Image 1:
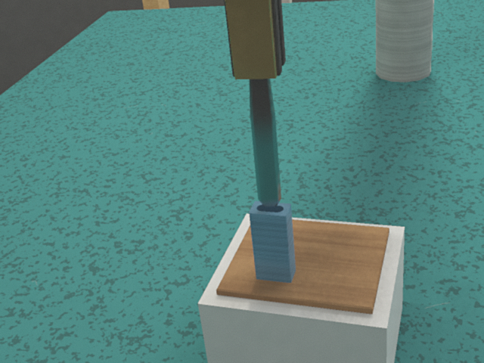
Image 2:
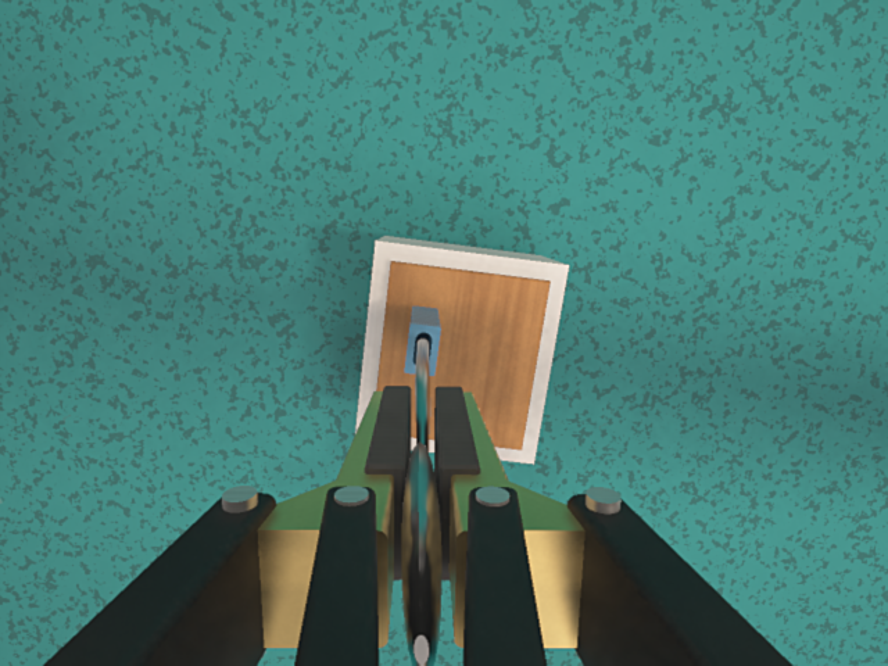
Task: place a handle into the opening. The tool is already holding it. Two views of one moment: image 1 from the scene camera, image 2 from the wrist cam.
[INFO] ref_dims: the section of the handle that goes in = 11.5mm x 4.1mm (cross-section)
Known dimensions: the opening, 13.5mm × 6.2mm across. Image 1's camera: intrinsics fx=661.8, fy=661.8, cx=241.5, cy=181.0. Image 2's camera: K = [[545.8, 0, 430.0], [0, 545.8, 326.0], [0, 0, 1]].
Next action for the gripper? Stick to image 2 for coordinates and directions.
Twist the handle 9.0° clockwise, as seen from its back end. Then slide it straight in.
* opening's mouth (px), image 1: [270, 208]
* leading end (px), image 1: [270, 205]
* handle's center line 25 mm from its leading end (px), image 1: [266, 159]
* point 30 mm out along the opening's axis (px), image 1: [265, 153]
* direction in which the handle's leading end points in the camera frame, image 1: [0.09, 0.87, 0.49]
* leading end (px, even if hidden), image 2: [423, 351]
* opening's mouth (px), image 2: [422, 350]
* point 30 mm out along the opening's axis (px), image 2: [422, 373]
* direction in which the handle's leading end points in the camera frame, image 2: [-0.01, -0.21, 0.98]
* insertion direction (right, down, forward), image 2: [-0.01, -0.20, 0.98]
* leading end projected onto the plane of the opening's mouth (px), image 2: [423, 350]
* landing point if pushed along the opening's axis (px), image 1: [270, 208]
